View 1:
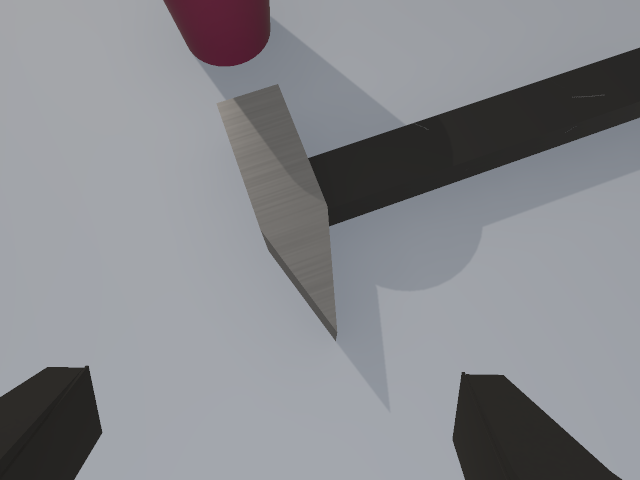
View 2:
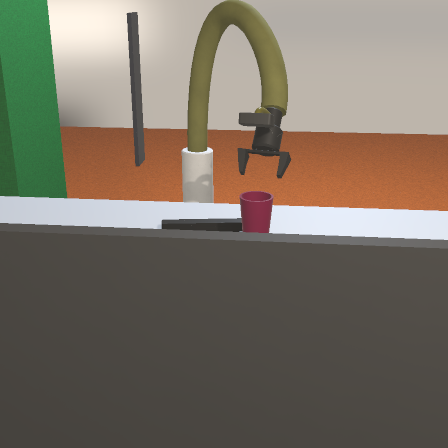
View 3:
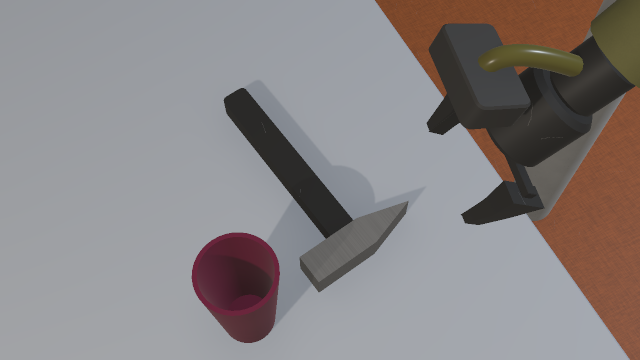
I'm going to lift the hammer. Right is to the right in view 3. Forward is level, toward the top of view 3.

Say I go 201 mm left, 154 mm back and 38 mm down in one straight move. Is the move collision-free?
No.
